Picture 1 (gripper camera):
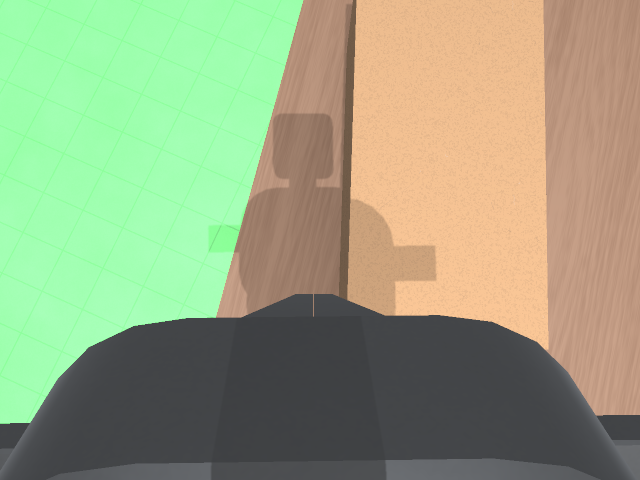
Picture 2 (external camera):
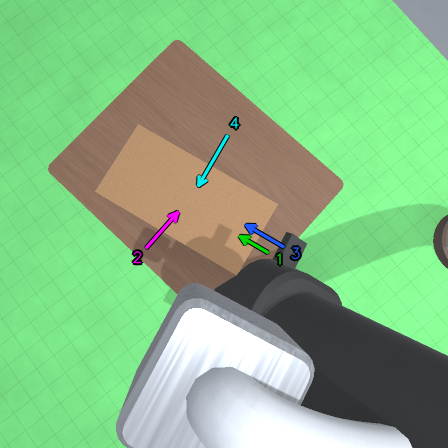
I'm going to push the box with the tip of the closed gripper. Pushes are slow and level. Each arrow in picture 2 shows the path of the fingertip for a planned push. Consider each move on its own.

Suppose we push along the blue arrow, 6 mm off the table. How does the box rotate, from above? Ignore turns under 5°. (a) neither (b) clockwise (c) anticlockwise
a

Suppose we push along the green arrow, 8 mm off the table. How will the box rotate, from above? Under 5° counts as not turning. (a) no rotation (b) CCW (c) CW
a

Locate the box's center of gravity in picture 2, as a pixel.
(190, 204)
